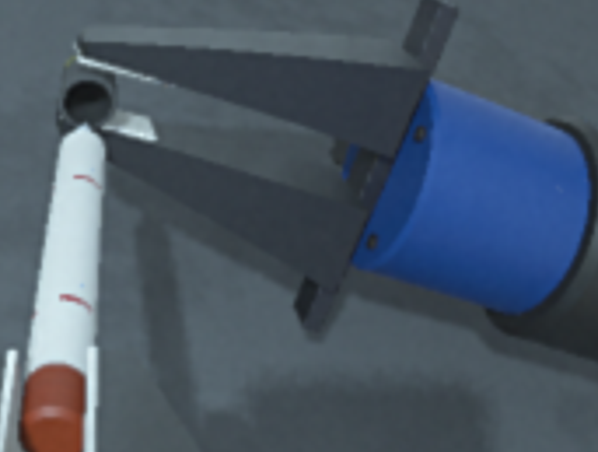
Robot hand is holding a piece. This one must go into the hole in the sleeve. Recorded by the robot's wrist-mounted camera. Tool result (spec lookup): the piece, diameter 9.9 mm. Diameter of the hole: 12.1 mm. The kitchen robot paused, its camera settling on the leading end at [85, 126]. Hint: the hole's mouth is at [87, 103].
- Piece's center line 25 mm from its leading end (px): [81, 163]
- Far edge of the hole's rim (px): [86, 125]

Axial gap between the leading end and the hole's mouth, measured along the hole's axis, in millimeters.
Unclear from this far: about 0 to 25 mm. A closer look would settle it.
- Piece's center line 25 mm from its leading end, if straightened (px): [83, 160]
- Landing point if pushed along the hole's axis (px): [85, 114]

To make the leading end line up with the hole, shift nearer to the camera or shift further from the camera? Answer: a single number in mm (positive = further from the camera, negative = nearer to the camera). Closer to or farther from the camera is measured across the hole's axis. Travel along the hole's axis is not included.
-3.0

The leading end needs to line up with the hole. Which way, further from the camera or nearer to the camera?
Nearer

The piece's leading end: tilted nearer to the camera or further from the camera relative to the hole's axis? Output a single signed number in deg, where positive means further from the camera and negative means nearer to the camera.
-1

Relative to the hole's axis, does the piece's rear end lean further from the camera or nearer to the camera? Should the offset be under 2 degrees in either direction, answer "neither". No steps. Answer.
neither
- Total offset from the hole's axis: 3.0 mm
